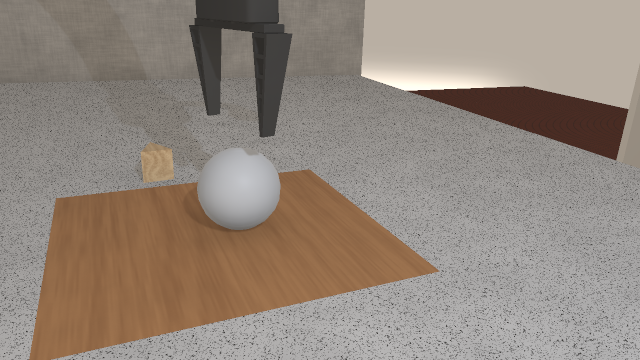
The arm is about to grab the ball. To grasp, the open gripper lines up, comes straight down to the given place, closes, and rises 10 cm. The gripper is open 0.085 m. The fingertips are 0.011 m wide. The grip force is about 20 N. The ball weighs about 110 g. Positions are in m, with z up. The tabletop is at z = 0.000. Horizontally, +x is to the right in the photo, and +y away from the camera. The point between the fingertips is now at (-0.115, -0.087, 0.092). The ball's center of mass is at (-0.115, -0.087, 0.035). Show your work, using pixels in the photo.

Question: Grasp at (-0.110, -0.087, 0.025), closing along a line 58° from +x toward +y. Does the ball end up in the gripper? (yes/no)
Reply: Open fingertips: (212, 215) and (275, 185)
Their height above the table: 0.025 m
Way in: clear.
The fingers overlap it by 0.046 m from their tips.
Width at the pads: 0.069 m
Once gripped, the pads press on it head-on.
Weight: about 110 g
Center of mass: (239, 188), 0.005 m horizontally from the middle of where it's gripped
The pads can hold that.
Answer: yes
